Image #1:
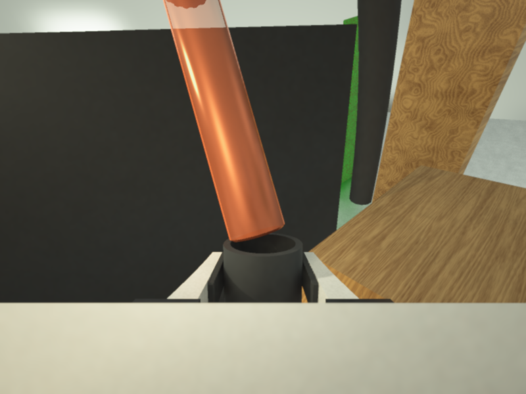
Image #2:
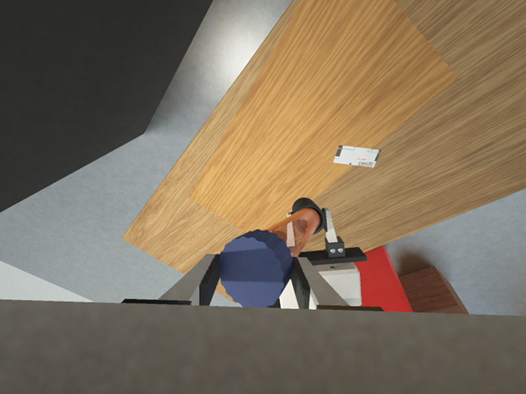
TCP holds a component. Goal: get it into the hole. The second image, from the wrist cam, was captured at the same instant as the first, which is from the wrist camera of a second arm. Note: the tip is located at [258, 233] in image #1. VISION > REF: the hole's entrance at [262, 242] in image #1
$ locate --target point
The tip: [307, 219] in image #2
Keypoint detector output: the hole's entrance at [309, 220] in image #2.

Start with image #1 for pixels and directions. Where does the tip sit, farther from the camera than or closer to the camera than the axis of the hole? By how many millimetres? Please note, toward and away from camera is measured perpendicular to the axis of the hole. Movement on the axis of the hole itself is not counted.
farther, 1.9 mm

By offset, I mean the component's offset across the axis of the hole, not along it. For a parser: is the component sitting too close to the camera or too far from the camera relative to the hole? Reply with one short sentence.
It is too far from the camera.

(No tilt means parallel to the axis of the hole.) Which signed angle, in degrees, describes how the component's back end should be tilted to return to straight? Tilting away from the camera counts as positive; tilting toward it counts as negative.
-6°

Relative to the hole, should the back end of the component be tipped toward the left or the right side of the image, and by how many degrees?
Toward the right side, 16 degrees

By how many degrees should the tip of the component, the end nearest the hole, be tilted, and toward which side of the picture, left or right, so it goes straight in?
16° to the left
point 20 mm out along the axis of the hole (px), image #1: [262, 193]
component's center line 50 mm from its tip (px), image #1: [226, 120]
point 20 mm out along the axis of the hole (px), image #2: [312, 225]
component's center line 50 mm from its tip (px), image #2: [296, 229]
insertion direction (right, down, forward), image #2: [0.11, -0.12, 0.99]
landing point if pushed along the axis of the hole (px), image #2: [307, 218]
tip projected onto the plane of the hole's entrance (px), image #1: [258, 240]
